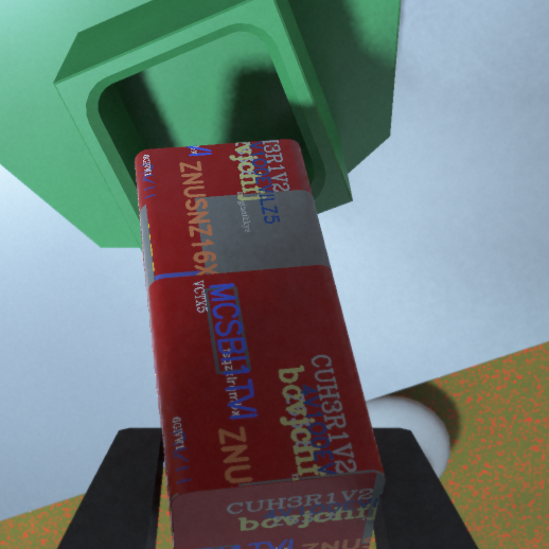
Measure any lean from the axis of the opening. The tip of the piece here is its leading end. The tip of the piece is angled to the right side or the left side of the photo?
It is angled to the left side.
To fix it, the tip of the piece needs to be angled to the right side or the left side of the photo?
It needs to be angled to the right side.
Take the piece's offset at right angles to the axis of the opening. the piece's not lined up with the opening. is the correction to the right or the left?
to the left
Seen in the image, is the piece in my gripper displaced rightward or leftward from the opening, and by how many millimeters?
Rightward, 3 mm
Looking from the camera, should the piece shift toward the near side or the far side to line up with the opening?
Near side
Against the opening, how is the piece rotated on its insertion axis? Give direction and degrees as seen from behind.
Clockwise 22°
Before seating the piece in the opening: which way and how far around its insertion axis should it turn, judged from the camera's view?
counterclockwise 22°
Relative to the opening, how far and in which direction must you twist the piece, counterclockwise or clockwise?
Twist it 22° counterclockwise.
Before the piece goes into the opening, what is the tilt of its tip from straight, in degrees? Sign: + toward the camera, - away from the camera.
+18°
